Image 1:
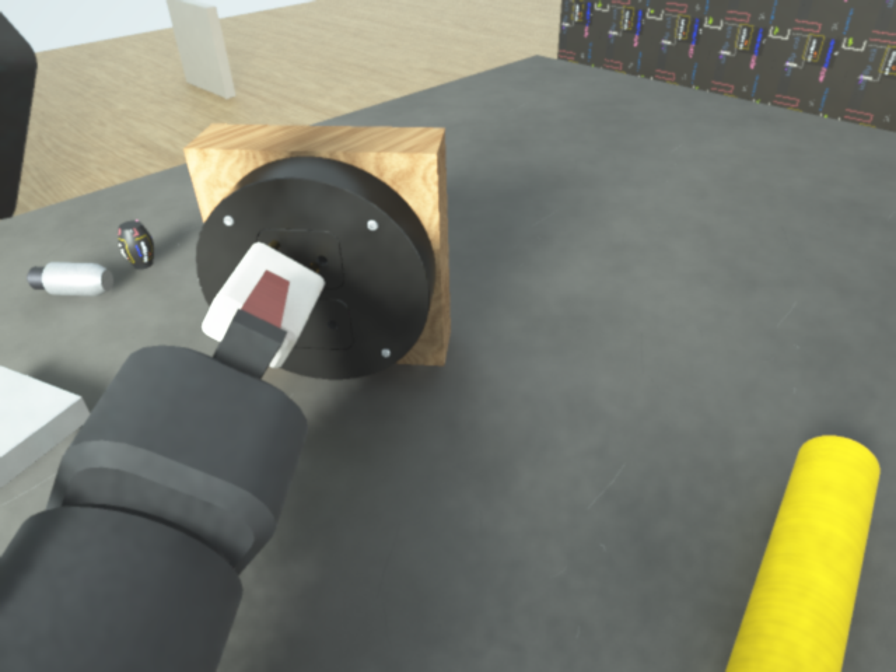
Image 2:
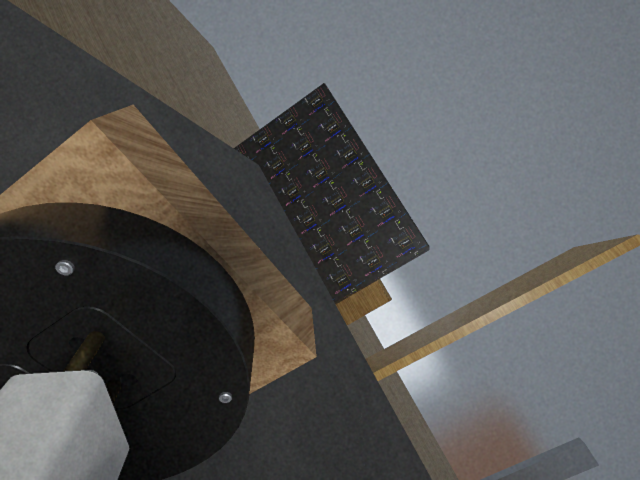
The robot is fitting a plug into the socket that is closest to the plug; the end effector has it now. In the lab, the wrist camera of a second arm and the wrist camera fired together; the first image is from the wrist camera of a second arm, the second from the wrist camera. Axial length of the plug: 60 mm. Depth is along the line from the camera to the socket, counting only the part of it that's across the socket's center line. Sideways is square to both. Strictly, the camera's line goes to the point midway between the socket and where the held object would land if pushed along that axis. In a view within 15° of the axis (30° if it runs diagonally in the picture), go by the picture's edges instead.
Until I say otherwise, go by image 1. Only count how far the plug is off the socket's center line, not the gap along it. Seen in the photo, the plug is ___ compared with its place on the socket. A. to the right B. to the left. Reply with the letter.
B
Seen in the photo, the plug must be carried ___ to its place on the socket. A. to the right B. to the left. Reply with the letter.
A
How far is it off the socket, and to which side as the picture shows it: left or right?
3 mm to the left
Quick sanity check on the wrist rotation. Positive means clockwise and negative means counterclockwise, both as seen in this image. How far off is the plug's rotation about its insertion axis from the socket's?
33.4°
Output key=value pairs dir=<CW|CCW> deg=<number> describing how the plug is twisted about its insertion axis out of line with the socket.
dir=CW deg=33.4
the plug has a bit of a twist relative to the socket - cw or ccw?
cw
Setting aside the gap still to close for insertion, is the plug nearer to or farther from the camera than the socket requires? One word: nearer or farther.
nearer
